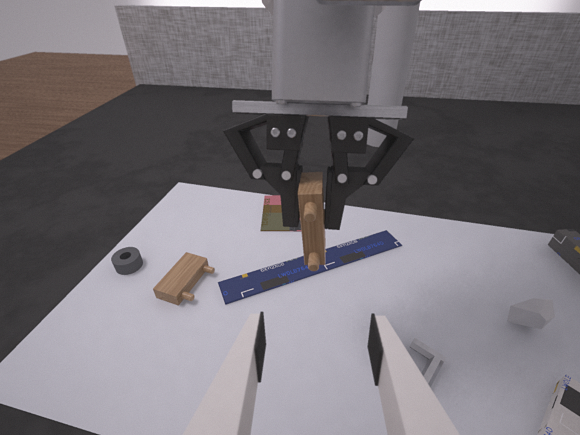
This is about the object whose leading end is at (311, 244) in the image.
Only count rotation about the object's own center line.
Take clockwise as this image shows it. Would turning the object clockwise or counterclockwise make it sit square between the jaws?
Clockwise
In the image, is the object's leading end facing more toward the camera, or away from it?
Toward
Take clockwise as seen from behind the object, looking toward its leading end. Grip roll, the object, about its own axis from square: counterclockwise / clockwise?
Clockwise
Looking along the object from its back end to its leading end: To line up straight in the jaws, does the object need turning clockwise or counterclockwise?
Counterclockwise
